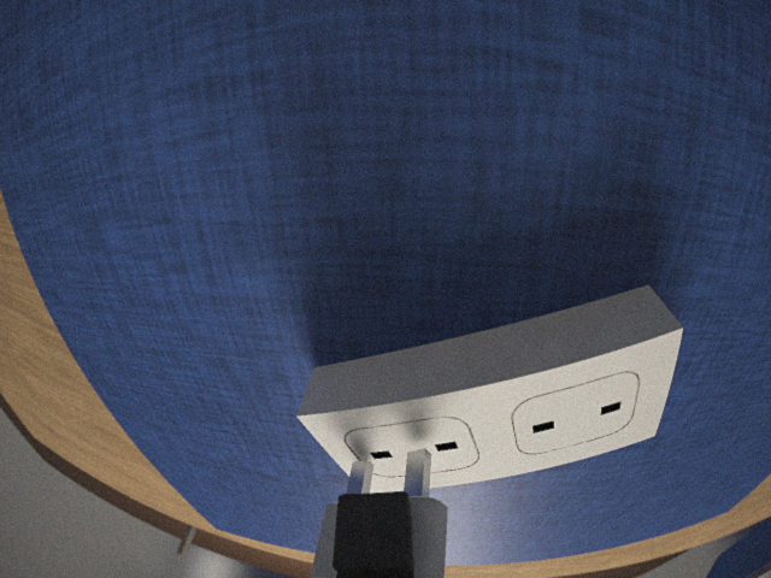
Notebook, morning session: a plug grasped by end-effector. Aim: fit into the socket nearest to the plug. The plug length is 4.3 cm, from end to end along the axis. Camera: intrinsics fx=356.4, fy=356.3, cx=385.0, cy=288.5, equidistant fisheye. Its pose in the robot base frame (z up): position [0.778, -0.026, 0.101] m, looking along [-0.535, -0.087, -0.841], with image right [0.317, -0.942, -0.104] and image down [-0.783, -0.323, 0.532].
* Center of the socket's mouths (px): [413, 451]

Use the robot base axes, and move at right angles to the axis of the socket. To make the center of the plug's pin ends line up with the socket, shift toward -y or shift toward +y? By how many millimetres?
6.0 mm -y

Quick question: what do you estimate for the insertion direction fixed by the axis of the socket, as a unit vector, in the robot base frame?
[0.00, 0.00, -1.00]
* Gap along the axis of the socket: 1.6 mm
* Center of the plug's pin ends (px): [390, 457]

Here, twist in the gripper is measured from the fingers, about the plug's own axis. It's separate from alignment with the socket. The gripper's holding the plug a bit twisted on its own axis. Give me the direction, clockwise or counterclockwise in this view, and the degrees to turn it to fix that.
Clockwise, 25°

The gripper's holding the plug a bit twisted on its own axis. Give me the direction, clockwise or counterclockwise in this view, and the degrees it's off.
Counterclockwise, 25°

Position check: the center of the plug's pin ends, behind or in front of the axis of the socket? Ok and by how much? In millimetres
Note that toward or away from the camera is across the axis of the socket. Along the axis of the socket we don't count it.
2.6 mm behind

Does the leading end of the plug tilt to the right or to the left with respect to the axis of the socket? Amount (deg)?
1° right
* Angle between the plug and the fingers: 10°
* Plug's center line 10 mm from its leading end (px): [386, 485]

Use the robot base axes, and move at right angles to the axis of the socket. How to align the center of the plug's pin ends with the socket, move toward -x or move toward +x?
+x

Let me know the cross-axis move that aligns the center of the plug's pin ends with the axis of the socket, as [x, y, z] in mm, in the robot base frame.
[4.7, -6.0, 0.0]
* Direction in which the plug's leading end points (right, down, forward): [0.12, -0.60, 0.79]
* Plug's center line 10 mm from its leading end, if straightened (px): [387, 484]
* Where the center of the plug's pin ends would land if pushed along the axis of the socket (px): [390, 453]

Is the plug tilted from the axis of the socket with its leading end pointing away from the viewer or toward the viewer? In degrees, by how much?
5° toward

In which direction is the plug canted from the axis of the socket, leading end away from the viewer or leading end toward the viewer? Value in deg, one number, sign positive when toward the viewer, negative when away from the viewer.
+5

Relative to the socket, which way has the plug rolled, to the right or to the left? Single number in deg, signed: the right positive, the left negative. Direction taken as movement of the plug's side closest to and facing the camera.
-13
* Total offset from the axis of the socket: 7.6 mm
